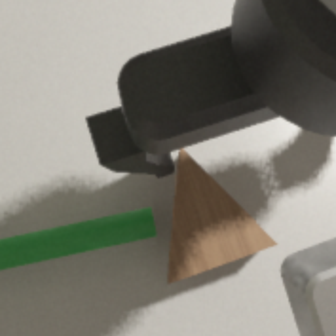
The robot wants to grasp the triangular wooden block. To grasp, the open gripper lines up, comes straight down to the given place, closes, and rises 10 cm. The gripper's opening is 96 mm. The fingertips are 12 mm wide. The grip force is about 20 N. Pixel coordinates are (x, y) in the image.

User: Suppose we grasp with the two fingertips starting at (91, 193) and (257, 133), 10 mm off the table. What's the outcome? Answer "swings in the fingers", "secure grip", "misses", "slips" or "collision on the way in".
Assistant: secure grip
